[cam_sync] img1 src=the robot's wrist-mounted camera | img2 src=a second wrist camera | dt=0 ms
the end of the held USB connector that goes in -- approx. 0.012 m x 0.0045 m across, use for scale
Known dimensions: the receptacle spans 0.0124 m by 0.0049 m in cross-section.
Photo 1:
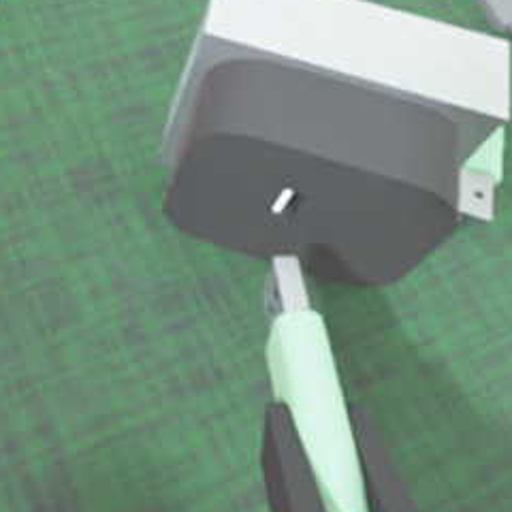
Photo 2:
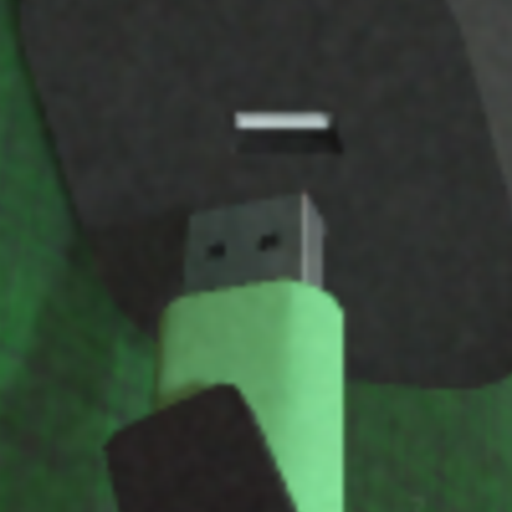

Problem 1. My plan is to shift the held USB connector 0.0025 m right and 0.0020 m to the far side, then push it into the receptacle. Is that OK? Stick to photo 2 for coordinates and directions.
Not yet. That move goes the wrong way. Tilt the held USB connector's tail end 20.4° left and 3.6° to the near side, pivoting on its tip. Roll it 5.9° clockwise, as seen from its tail end. Shift the held USB connector 0.0025 m left and 0.0020 m to the far side. Then push it straight in.
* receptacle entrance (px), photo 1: (286, 205)
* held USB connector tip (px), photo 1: (279, 274)
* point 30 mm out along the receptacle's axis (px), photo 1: (262, 349)
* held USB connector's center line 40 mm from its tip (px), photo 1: (329, 498)
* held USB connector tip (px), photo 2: (255, 217)
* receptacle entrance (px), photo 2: (280, 133)
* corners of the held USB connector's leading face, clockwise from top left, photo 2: (187, 213), (305, 190), (325, 223), (207, 244)
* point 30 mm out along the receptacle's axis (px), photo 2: (171, 293)
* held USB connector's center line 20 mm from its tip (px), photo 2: (246, 388)
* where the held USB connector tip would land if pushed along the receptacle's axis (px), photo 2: (309, 135)
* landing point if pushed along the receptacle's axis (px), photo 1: (291, 199)
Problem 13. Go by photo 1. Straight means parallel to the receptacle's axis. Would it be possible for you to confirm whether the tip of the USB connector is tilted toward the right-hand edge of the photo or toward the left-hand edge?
It is tilted toward the left-hand edge.
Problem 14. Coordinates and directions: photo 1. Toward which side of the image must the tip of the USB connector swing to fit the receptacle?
Right
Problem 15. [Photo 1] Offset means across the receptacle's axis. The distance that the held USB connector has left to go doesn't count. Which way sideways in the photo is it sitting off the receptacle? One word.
right
